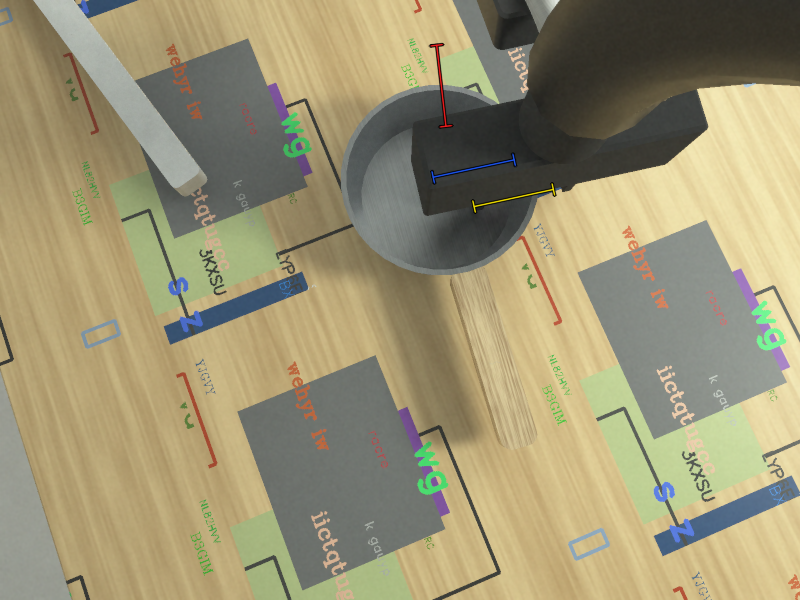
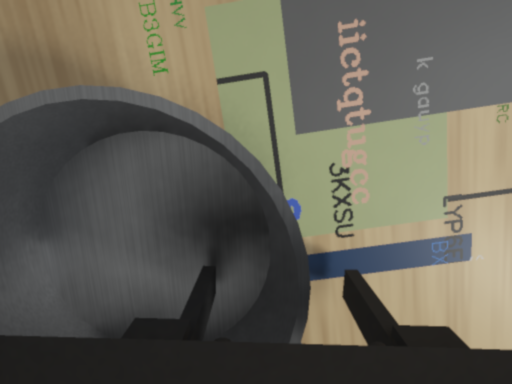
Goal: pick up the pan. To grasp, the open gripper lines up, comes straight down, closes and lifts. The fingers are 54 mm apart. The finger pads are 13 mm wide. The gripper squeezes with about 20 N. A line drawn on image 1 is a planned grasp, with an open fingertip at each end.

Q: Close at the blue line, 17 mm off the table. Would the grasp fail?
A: Yes.
